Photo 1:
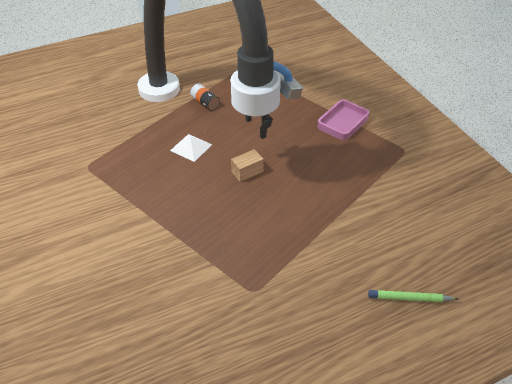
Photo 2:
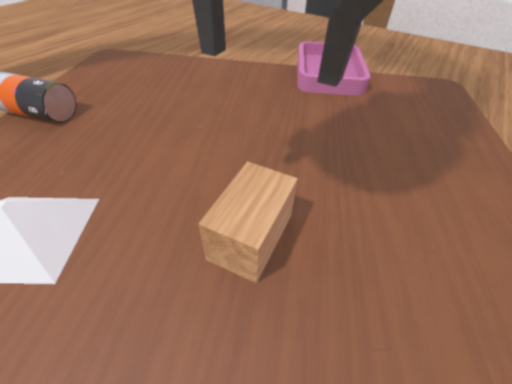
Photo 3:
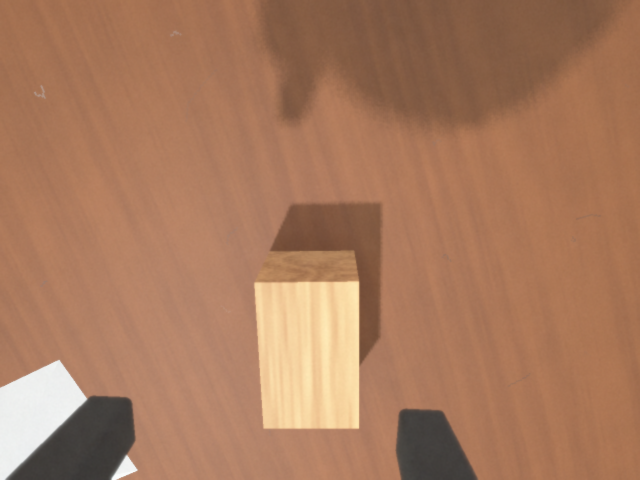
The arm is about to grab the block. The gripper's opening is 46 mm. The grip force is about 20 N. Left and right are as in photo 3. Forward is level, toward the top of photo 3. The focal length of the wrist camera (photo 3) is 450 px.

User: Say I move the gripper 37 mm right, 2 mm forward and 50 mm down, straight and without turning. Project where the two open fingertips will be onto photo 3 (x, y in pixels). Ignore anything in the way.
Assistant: (340, 300) and (506, 306)

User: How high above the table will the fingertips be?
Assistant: 43 mm

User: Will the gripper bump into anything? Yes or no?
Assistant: No

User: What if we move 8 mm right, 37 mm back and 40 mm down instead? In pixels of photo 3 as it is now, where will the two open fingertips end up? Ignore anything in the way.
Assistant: (236, 442) and (399, 449)
